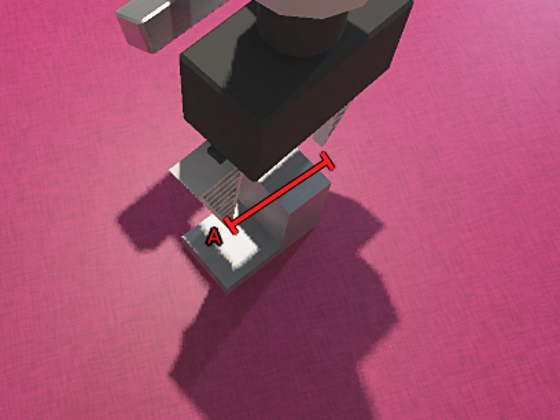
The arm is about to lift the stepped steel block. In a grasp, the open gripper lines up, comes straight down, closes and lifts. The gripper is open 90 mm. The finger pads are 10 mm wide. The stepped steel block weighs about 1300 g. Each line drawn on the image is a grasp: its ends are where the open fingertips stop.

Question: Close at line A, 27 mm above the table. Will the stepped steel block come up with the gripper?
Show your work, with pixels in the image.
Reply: Open fingertips: [230, 225] and [327, 160]
Way in: clear.
The fingers overlap it by 42 mm from their tips.
Width at the pads: 37 mm
Once gripped, the pads press on it head-on.
Weight: about 1300 g
Center of mass: [269, 205], 10 mm horizontally from the middle of where it's gripped
The pads can hold that.
Answer: Yes
